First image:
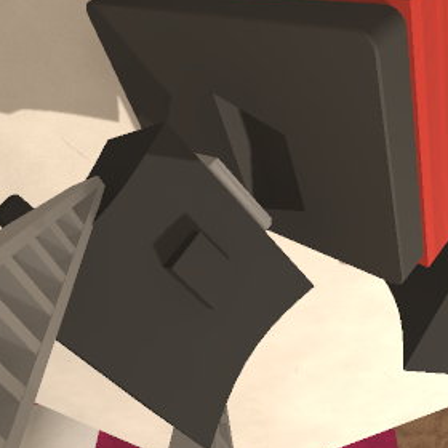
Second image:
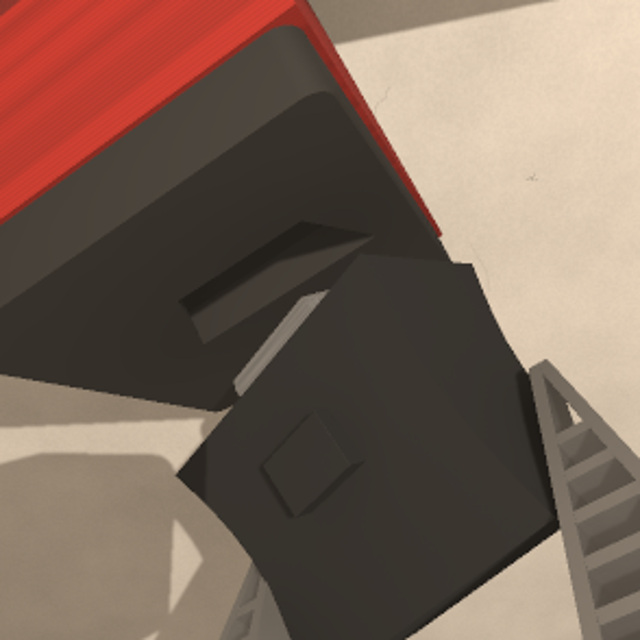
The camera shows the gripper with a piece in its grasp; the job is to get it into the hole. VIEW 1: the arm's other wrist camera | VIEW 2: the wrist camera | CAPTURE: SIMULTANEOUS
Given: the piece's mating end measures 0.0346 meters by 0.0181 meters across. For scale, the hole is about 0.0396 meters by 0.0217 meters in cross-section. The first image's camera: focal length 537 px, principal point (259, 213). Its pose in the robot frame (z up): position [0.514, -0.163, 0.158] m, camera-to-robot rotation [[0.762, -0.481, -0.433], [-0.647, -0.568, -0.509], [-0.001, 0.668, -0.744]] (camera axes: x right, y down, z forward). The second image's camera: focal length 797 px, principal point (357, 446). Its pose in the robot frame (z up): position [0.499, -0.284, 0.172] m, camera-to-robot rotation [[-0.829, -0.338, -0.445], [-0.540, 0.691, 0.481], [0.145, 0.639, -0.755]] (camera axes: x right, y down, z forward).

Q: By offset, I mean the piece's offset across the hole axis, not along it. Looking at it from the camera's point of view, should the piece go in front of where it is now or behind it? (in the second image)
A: front

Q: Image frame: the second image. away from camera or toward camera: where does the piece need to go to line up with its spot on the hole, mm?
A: toward camera, 2.3 mm

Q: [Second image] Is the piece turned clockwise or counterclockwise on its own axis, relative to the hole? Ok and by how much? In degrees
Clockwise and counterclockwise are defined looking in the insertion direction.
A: 22° counterclockwise

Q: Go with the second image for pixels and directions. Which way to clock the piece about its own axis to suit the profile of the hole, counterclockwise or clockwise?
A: Clockwise

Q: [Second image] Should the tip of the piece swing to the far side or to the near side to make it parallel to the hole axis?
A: Near side

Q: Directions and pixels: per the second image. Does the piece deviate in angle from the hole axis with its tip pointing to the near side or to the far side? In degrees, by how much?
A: 6° to the far side
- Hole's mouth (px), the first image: (263, 165)
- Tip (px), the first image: (226, 190)
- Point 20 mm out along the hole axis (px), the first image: (212, 212)
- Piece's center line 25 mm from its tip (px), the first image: (166, 267)
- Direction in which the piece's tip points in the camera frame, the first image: [0.54, -0.74, 0.39]
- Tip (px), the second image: (299, 338)
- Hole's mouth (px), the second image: (264, 277)
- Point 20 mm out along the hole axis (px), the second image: (314, 376)
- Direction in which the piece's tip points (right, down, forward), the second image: [-0.54, -0.80, 0.26]
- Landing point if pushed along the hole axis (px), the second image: (270, 280)
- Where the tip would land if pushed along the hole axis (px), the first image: (257, 163)
